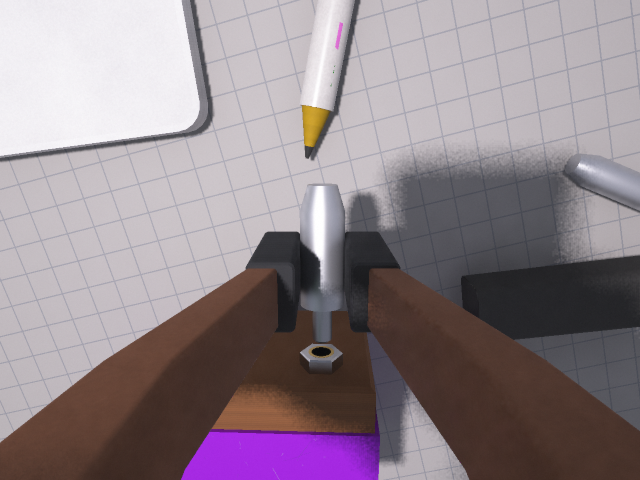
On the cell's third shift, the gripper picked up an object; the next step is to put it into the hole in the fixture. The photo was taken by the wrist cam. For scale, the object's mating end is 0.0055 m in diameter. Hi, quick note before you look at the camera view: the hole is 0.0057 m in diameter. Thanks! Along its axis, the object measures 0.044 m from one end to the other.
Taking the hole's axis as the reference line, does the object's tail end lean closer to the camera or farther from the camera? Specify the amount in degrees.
0.0°
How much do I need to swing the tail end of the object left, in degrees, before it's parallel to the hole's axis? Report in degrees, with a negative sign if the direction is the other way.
0.0
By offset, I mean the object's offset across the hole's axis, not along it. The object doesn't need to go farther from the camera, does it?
Yes, it does.
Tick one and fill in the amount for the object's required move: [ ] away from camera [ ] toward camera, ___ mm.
Away from camera, 2 mm
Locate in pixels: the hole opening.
(321, 351)
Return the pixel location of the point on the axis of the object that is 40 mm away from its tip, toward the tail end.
(322, 199)
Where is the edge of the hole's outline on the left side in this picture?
(311, 351)
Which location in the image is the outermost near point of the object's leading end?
(322, 343)
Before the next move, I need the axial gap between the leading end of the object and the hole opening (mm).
5 mm
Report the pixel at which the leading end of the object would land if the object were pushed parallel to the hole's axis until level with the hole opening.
(322, 355)
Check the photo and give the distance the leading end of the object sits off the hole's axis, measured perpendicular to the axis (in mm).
2 mm
